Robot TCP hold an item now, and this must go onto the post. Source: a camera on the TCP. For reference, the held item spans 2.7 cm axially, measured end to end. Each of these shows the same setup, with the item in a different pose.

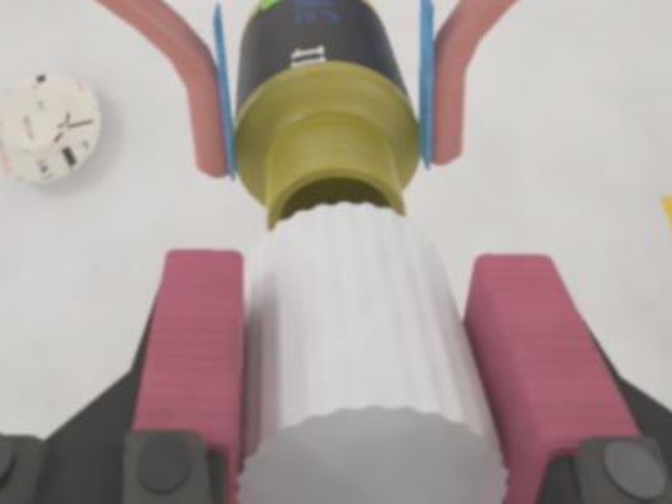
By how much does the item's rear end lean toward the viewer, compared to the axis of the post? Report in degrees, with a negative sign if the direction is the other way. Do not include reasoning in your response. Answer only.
0
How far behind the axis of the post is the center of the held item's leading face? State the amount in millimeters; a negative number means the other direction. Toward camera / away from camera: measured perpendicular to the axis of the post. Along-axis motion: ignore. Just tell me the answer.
-0.1
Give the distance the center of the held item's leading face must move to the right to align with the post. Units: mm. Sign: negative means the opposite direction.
0.0
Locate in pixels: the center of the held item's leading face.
(344, 280)
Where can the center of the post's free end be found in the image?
(336, 222)
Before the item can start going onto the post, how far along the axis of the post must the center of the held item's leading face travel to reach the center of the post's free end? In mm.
11.3 mm

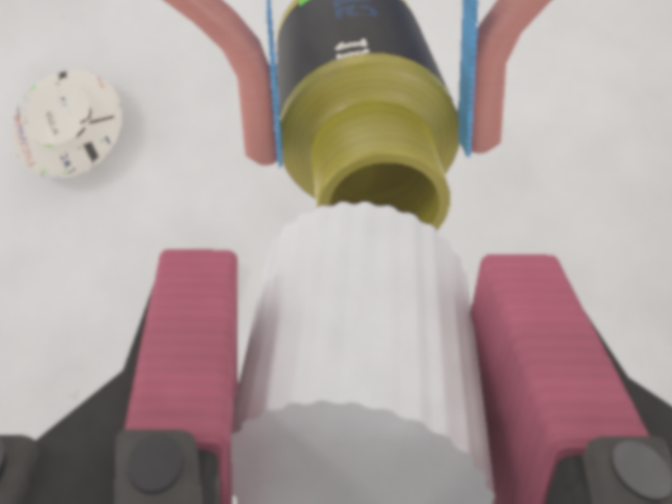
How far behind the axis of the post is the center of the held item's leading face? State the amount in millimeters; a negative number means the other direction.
-2.3
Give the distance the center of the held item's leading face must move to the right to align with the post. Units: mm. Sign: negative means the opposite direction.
+5.1
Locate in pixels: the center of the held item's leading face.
(364, 281)
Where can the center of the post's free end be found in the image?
(384, 206)
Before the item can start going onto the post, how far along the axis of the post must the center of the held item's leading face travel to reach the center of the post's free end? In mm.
16.2 mm

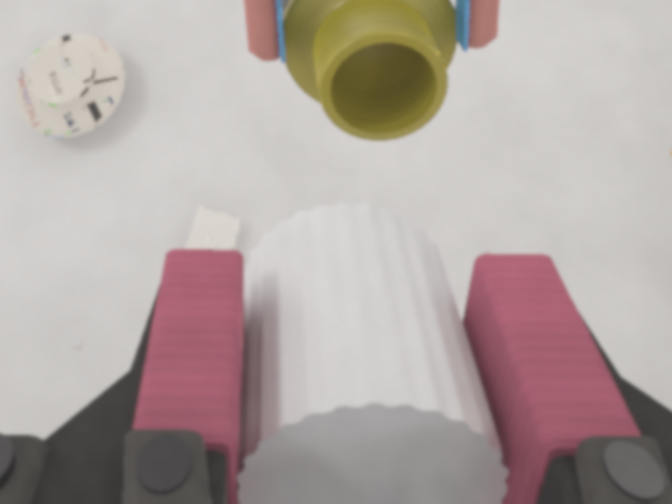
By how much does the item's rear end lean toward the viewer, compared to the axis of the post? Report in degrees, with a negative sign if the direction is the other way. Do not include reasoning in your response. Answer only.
0
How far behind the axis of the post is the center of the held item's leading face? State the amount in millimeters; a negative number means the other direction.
+12.2
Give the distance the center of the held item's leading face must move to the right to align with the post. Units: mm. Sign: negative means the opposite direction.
+11.6
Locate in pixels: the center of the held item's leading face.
(344, 280)
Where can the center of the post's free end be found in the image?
(383, 89)
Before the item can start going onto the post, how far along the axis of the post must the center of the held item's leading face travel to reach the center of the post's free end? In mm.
27.1 mm

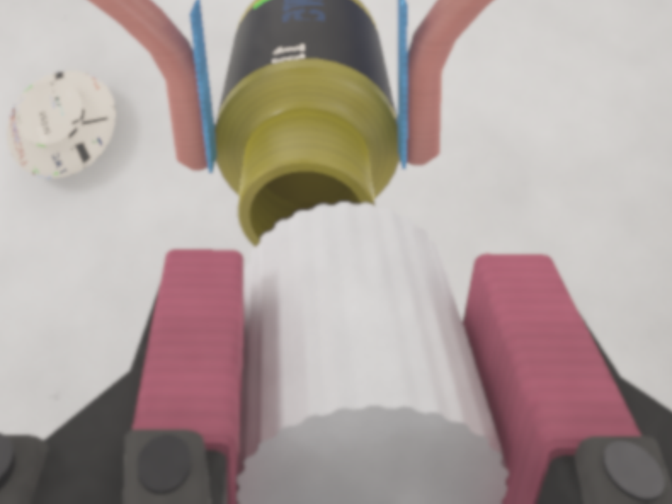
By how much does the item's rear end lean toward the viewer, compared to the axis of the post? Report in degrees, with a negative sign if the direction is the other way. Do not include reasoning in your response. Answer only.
-1
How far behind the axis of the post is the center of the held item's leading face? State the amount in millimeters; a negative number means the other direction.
+0.4
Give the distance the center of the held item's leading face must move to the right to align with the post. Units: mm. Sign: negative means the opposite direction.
-5.3
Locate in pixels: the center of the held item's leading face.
(344, 280)
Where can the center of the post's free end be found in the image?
(306, 217)
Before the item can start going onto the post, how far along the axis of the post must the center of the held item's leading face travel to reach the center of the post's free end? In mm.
12.1 mm

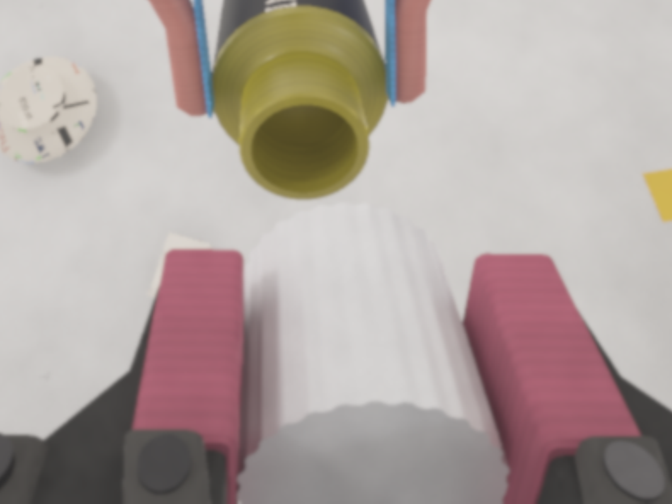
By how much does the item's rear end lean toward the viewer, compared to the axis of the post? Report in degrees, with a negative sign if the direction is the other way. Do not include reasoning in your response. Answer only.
0
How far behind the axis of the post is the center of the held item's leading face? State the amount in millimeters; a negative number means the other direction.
+6.4
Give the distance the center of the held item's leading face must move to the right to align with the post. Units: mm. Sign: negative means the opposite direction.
-3.7
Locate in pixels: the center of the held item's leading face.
(343, 281)
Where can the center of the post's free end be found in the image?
(304, 150)
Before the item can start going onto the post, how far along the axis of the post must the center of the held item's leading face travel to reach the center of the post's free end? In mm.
21.9 mm

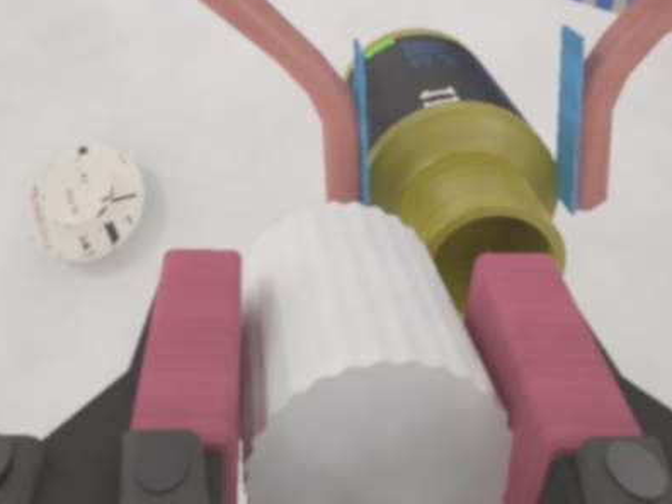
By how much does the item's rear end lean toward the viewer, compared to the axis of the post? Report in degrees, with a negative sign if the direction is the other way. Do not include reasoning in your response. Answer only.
+1
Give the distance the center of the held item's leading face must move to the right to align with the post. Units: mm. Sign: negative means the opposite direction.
+22.7
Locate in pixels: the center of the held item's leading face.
(335, 290)
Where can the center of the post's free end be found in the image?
(492, 268)
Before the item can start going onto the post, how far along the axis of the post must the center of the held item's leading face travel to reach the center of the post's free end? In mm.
4.6 mm

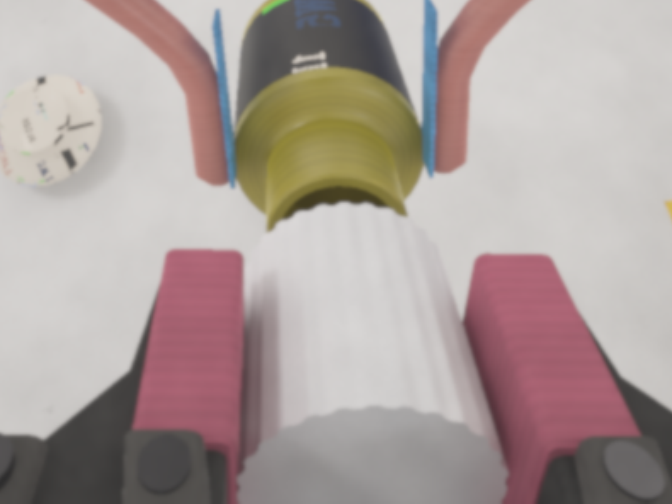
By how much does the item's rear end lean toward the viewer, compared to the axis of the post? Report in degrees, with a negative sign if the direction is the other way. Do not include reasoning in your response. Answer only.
0
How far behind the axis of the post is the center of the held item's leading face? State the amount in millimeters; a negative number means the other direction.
0.0
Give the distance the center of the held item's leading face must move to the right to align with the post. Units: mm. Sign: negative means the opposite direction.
0.0
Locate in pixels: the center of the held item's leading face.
(344, 280)
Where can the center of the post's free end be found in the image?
(337, 232)
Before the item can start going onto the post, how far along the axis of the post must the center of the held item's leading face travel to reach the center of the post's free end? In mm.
9.1 mm

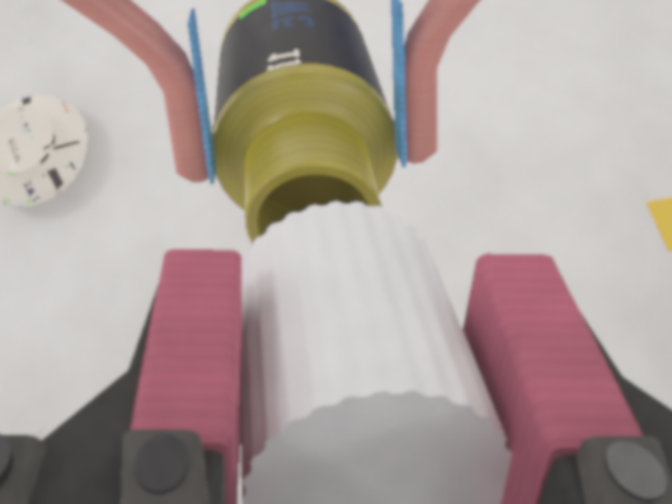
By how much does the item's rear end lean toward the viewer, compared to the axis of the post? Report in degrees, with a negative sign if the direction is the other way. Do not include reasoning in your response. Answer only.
+1
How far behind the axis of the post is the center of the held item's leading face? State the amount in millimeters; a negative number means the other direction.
+0.4
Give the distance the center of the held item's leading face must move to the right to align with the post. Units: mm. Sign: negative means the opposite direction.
-2.0
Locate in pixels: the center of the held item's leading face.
(336, 283)
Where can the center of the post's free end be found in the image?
(313, 221)
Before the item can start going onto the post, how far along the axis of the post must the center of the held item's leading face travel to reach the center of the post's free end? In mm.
12.5 mm
